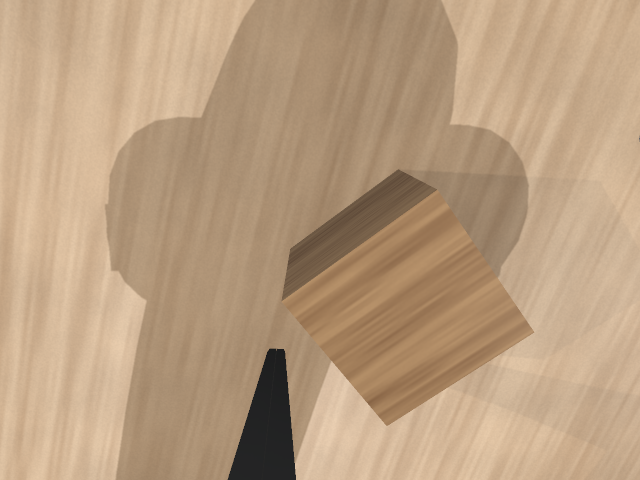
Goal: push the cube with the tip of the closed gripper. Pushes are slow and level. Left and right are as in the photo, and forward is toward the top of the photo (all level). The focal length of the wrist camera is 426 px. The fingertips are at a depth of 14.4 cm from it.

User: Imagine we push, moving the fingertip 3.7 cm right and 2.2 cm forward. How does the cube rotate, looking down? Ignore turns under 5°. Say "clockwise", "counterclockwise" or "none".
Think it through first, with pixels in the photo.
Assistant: The push goes from [276, 352] to [388, 291].
In the photo, it goes mostly right.
The center of mass is at [393, 284]. Projected to the push's height, it's at [388, 274].
The push's line passes below the center of mass.
Pushing right, below the center of mass, turns it counterclockwise.
Answer: counterclockwise

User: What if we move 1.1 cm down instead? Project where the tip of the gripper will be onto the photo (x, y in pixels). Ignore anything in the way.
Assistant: [279, 335]

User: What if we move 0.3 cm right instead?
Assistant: [286, 352]
